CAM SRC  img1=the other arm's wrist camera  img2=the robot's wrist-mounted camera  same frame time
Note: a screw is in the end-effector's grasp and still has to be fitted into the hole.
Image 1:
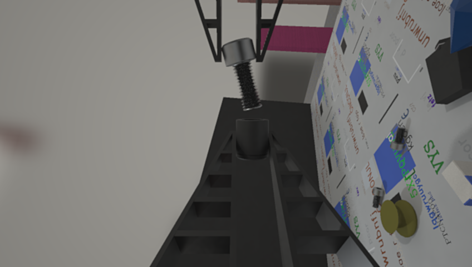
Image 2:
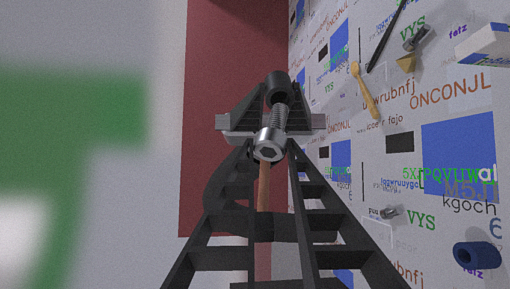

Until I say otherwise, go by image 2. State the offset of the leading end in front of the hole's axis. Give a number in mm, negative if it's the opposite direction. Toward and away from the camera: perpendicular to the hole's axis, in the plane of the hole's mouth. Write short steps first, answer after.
Image 2: leading end at (280, 109), hole at (279, 99)
Image 1: leading end at (252, 108), hole at (252, 119)
Let g be the gap along the axis, d the offset away from image 2's camera, and s the offset to the right in image 2
s ≈ -0.6 mm
In image 2 it looks 6.3 mm out along the axis: 0.55 g + 0.84 d = 6.3
In image 1 it looks 6.9 mm out along the axis: 1.0 g - 0.06 d + 0.02 s = 6.9
Solving: g = 7.1 mm, d = 2.9 mm
Final answer: -2.9

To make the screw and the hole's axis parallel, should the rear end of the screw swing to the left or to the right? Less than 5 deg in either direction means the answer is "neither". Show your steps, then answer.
Leading end at (280, 109)
30 mm back along its center line: (271, 141)
If it were straight, that would be at (284, 138)
The difference has a component of 13.7 px to the left
At about 1.69 px/mm, that's 13.7 / 1.69 = 8.1 mm
Its rear end leans asin(8.1 / 30) = 16° that way, so its leading end points to the right
Final answer: right

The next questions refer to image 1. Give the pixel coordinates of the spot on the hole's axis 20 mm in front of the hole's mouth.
(252, 87)

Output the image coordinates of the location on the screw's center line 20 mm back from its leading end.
(244, 75)

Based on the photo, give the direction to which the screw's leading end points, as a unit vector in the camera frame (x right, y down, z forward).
[0.26, 0.94, 0.21]

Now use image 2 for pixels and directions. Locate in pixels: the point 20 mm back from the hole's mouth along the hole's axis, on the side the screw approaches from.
(282, 117)

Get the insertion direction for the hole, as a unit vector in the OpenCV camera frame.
[-0.01, -0.68, 0.73]

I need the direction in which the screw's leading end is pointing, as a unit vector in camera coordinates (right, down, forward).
[0.25, -0.73, 0.64]

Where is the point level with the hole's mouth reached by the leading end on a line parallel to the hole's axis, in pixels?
(279, 103)

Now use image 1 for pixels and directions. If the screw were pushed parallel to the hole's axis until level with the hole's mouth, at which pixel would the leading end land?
(252, 119)
